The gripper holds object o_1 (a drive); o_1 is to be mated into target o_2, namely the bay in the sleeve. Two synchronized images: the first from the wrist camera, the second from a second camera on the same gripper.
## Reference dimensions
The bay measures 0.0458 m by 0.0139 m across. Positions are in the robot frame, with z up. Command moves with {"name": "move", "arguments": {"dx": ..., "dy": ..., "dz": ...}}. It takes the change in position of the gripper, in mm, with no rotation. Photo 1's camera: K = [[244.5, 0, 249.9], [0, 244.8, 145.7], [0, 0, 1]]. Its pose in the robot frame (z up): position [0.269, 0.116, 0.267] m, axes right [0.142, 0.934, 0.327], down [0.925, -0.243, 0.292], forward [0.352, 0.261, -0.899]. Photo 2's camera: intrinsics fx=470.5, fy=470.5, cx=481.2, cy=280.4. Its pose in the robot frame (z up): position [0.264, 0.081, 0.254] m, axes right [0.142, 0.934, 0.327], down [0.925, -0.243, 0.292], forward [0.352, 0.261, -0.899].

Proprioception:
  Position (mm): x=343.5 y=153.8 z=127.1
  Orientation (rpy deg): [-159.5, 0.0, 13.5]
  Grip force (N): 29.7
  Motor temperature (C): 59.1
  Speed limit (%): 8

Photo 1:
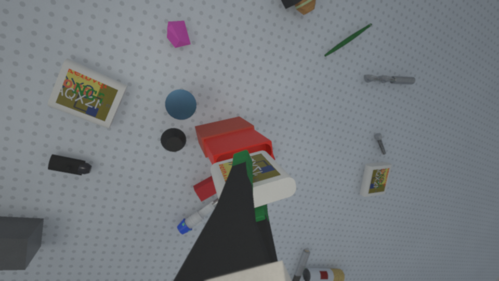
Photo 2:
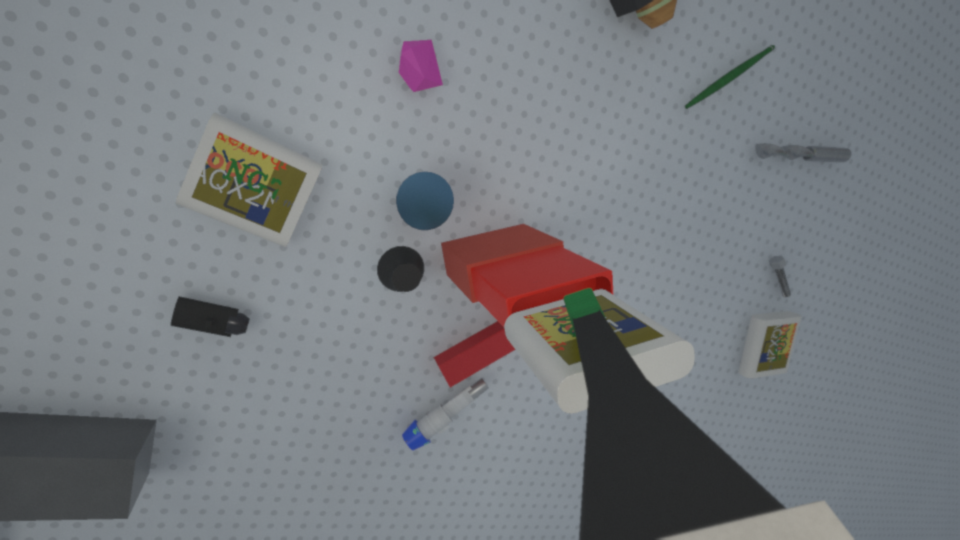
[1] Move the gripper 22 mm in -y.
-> {"name": "move", "arguments": {"dx": 0.0, "dy": -22.0, "dz": 0.0}}
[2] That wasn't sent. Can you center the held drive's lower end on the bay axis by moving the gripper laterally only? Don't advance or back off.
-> {"name": "move", "arguments": {"dx": -0.5, "dy": 6.7, "dz": 0.0}}
